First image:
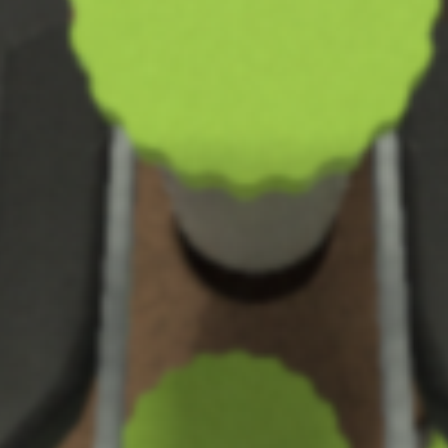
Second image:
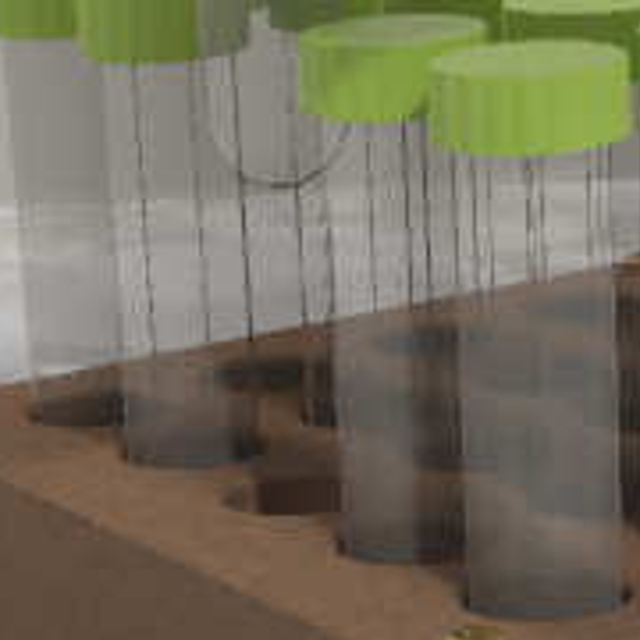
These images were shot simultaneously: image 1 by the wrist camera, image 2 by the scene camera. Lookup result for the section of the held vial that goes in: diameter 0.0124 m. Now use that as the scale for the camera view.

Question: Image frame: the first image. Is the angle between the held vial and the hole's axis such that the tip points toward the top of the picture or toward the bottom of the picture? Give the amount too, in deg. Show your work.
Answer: Tip at (255, 188)
50 mm back along its center line: (254, 88)
If it were straight, that would be at (259, 89)
The difference has a component of 1.2 px toward the top of the picture
At about 19.29 px/mm, that's 1.2 / 19.29 = 0.1 mm
Its top leans asin(0.1 / 50) = 0° that way
Answer: 0°

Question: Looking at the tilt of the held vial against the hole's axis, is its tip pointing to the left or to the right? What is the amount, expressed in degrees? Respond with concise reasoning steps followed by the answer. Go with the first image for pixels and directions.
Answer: Tip at (255, 188)
50 mm back along its center line: (254, 88)
If it were straight, that would be at (259, 89)
The difference has a component of 5.3 px to the left
At about 18.81 px/mm, that's 5.3 / 18.81 = 0.3 mm
Its top leans asin(0.3 / 50) = 0° that way
Answer: 0°
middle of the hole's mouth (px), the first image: (255, 219)
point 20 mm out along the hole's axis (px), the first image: (256, 196)
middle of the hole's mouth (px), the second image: (299, 492)
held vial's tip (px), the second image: (281, 185)
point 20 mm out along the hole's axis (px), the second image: (286, 272)
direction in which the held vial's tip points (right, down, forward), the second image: [0.07, 0.92, 0.38]
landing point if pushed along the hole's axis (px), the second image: (300, 492)
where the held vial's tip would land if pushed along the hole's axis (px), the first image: (254, 222)

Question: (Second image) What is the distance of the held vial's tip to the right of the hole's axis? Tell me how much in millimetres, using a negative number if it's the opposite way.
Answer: 0.0
